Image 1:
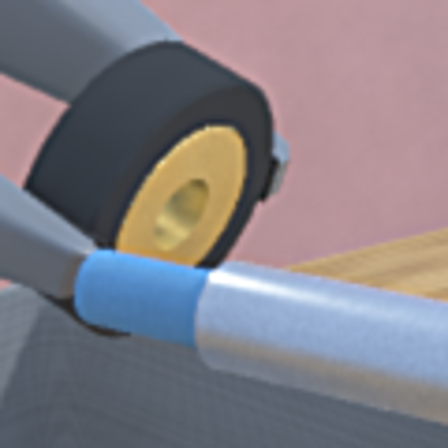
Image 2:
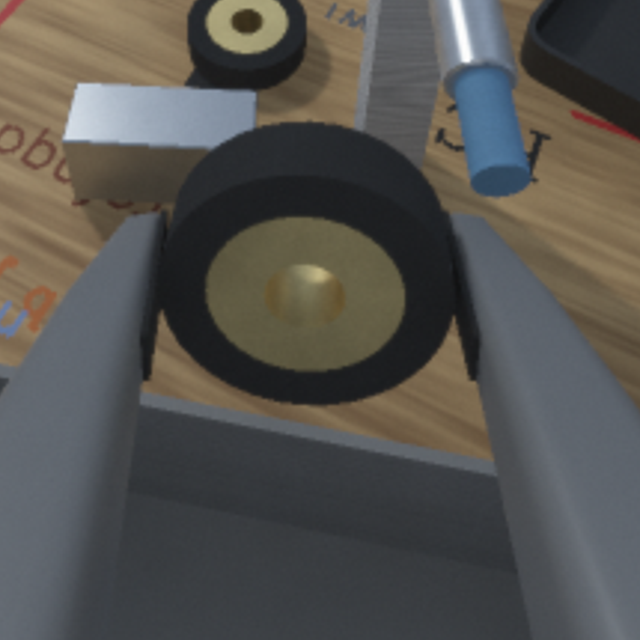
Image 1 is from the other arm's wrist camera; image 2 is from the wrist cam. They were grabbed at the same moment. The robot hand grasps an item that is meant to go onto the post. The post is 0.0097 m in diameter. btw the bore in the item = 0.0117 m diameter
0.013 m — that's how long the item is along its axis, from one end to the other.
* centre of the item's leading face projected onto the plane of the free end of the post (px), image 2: [307, 183]
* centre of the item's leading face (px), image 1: [181, 214]
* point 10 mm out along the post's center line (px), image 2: [512, 239]
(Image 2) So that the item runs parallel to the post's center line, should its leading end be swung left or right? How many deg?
left, 1°
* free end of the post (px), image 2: [500, 181]
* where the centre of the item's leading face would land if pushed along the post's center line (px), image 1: [231, 223]
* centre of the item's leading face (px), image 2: [308, 232]
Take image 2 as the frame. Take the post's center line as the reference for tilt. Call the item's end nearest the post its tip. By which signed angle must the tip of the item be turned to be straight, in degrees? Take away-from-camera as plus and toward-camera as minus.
-20°
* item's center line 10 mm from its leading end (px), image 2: [305, 281]
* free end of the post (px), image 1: [97, 286]
